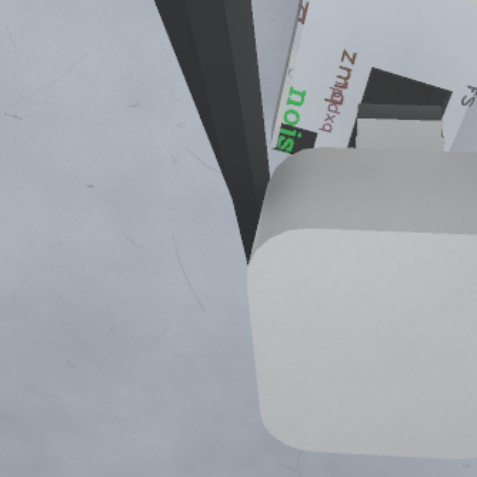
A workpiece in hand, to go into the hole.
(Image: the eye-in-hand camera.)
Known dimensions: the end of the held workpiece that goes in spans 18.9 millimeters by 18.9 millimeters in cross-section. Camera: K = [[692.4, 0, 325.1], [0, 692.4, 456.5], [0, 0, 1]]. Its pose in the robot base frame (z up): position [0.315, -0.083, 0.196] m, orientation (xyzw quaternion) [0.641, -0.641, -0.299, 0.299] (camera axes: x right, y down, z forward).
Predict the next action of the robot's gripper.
Swing the workpiece's rear end 4° right, pivoting on its leading end. Turn it 16° clockwise, as seen from its rear end. Shift the workpiece 1.2 mm right and 1.5 mm away from the camera. Then guide it straight in.
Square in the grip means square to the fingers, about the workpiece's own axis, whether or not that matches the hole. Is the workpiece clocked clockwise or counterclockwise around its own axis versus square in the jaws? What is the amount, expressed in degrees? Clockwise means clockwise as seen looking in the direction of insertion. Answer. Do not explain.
0°
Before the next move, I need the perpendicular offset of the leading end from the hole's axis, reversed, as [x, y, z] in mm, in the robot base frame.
[-1.2, -1.5, 0.0]
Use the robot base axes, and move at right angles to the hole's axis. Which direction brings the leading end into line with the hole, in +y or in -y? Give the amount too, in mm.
-y, 1.5 mm
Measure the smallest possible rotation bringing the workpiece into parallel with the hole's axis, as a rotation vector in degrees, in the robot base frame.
[4, 0, 0]
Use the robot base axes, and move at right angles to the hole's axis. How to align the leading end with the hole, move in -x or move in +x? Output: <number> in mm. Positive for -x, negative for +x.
1.2
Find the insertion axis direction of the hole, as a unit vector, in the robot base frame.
[0.00, 0.00, -1.00]
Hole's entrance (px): (397, 121)
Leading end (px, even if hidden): (396, 143)
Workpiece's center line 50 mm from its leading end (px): (394, 267)
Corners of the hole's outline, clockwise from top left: (374, 71), (448, 94), (419, 166), (350, 147)
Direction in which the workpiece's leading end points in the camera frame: [0.07, -0.77, 0.64]
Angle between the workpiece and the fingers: 67°
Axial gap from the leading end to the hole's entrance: 14.3 mm
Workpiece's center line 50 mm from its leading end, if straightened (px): (413, 265)
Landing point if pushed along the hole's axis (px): (392, 116)
